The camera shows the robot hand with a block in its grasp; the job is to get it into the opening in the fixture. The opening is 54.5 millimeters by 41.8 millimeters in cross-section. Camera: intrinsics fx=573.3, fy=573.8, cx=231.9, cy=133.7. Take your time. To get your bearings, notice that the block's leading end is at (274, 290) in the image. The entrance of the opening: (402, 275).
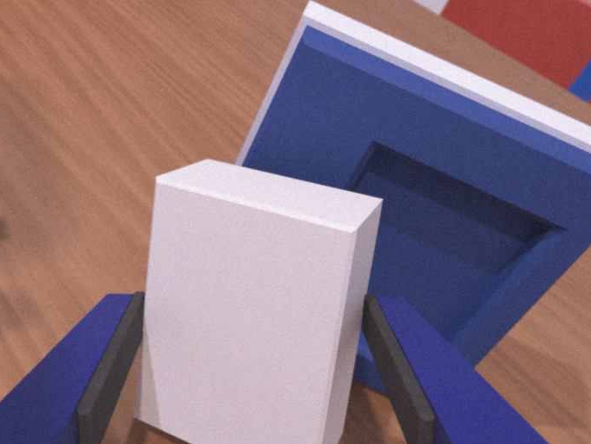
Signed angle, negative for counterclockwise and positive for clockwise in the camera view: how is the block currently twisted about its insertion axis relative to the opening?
-20°
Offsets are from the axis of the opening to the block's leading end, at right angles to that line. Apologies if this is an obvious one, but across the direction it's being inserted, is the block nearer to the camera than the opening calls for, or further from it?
nearer
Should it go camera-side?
No.
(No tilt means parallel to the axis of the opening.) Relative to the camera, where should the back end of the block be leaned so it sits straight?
Away from the camera
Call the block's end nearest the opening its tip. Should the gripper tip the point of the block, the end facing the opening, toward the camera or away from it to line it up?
Toward the camera
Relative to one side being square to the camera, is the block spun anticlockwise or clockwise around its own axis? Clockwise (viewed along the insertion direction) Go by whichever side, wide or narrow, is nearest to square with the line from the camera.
Anticlockwise
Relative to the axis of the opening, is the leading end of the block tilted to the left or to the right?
Right
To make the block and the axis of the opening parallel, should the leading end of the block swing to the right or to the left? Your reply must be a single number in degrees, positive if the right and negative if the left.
-12
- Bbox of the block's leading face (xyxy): [189, 162, 379, 425]
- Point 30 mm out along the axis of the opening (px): (405, 377)
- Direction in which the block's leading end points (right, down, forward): [0.43, -0.12, 0.89]
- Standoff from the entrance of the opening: 18.6 mm
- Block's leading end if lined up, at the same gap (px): (404, 333)
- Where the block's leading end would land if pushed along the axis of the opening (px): (287, 239)
